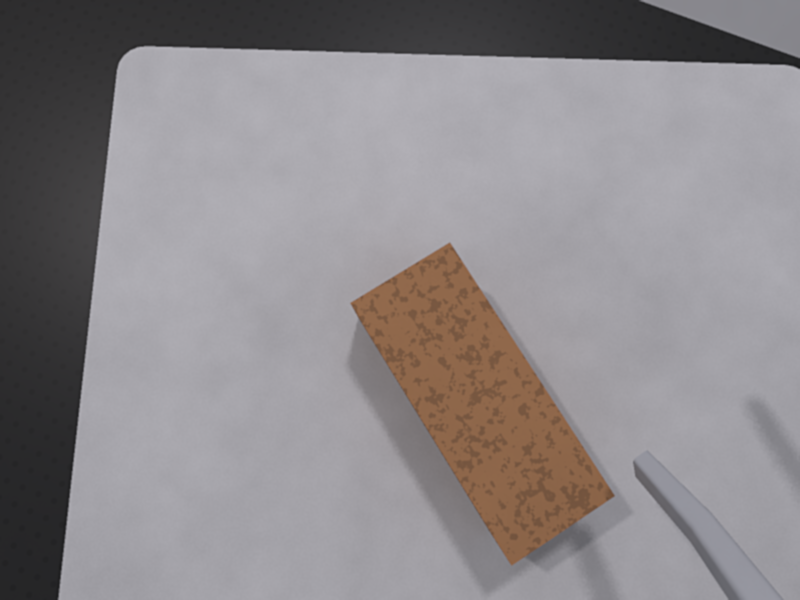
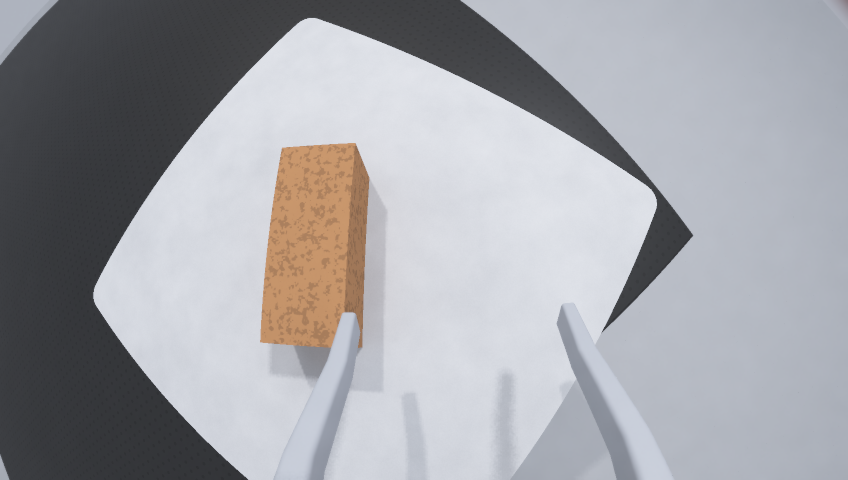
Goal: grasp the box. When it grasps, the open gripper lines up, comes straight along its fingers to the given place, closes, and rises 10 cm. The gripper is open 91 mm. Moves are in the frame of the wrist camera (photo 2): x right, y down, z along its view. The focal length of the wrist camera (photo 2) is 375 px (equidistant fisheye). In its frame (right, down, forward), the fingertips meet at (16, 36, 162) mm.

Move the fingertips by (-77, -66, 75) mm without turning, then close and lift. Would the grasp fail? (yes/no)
no

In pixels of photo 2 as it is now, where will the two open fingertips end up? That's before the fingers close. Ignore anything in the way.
(267, 197) and (399, 189)

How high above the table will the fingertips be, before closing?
20 mm

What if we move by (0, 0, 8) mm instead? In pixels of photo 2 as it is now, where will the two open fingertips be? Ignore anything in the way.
(361, 319) and (552, 311)

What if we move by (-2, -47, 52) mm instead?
(368, 224) and (525, 218)

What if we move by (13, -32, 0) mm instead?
(386, 252) and (586, 244)

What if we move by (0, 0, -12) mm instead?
(353, 329) and (568, 319)
